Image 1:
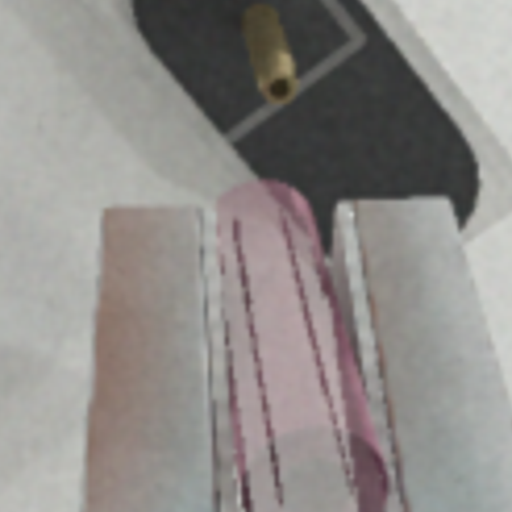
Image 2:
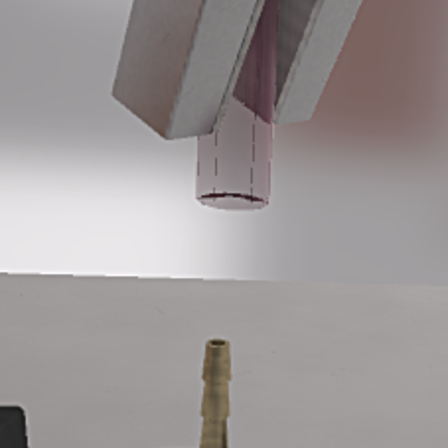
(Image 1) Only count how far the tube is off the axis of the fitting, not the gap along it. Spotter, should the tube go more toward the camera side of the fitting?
Yes
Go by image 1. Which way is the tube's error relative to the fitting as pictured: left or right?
Left
